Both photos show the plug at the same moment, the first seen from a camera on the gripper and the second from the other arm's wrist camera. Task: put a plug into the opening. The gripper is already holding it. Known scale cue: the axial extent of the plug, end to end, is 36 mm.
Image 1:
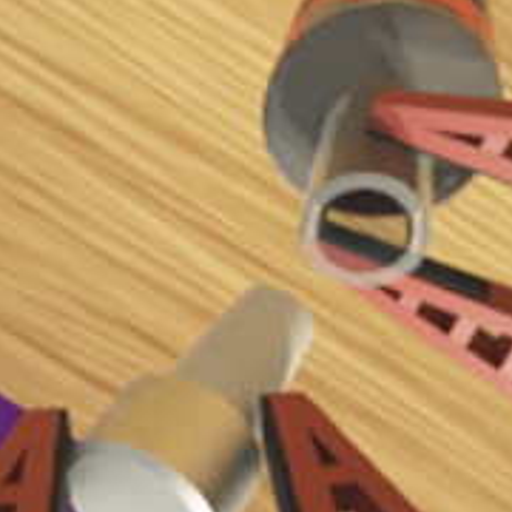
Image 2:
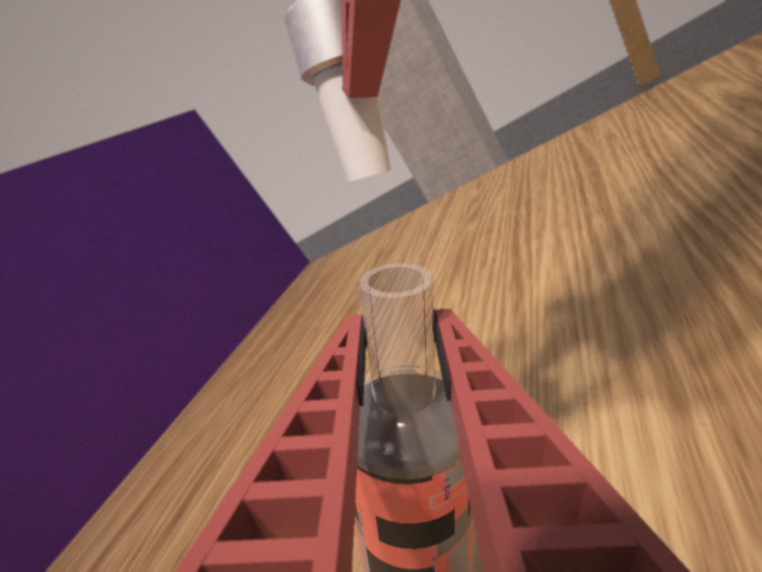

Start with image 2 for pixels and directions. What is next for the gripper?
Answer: Swing the plug's rear end 10.1 degrees to the right and 13.5 degrees nearer to the camera, pivoting on its leading end. Shift the plug 4.2 mm to the right and 8.6 mm nearer to the camera. Then push it straight in.

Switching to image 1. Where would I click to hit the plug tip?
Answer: [273, 320]

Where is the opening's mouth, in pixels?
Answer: [363, 231]

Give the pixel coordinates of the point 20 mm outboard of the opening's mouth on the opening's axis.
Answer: [353, 304]

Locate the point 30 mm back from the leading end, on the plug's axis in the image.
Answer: [160, 477]

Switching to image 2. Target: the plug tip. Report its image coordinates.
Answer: [369, 176]

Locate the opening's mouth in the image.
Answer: [395, 279]

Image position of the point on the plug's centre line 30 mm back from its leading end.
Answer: [332, 36]

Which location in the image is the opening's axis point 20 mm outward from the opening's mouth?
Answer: [390, 198]

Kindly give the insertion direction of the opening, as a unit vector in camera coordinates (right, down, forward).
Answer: [0.08, 0.87, 0.49]

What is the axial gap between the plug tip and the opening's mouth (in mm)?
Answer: 23.0 mm

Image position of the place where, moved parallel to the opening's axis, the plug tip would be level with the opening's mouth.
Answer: [377, 265]

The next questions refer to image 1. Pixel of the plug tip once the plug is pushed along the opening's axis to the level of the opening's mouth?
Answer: [294, 236]
